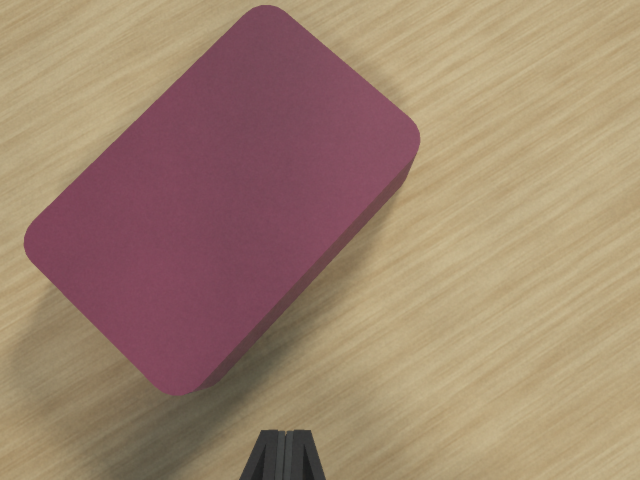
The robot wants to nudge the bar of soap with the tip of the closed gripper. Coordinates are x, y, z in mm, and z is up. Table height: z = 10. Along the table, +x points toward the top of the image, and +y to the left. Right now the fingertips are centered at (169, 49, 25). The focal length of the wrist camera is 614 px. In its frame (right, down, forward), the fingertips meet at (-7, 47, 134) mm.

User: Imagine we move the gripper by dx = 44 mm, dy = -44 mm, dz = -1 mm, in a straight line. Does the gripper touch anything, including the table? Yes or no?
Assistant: No

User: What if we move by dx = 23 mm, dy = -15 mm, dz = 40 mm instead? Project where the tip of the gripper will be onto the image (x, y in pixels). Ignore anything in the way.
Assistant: (363, 344)

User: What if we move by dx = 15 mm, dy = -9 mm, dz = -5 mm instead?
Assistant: (330, 382)

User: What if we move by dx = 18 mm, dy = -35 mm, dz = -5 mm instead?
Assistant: (439, 367)

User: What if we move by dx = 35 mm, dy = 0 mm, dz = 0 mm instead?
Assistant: (289, 294)

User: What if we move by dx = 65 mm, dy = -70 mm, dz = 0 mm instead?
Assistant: (588, 165)

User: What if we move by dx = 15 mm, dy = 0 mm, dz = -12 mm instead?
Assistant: (292, 379)

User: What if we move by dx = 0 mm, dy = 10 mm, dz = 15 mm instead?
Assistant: (230, 466)
